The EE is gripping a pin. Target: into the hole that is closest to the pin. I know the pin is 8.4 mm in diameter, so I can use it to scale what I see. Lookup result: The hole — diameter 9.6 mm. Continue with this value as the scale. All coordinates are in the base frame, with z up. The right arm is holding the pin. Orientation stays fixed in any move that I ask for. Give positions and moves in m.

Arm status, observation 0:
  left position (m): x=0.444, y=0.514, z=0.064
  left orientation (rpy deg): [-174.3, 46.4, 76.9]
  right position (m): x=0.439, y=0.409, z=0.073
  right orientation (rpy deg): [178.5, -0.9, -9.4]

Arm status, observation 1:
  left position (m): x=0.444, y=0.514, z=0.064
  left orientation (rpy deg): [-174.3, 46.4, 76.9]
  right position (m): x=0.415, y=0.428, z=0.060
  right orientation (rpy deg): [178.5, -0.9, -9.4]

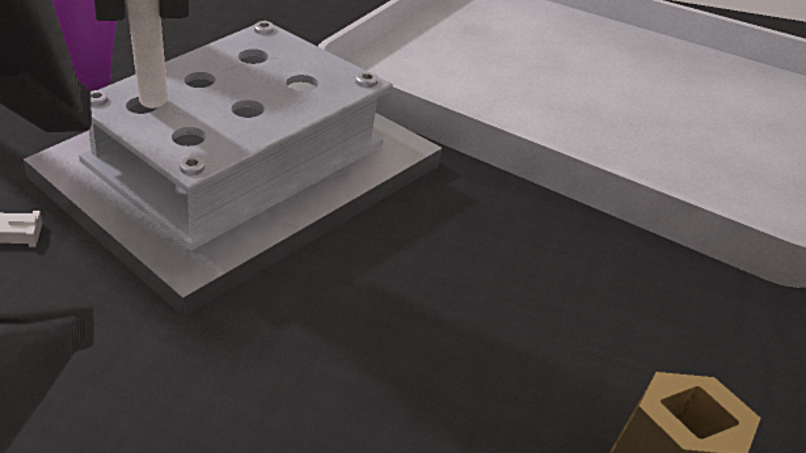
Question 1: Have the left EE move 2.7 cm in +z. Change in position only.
x=0.000, y=0.000, z=0.027
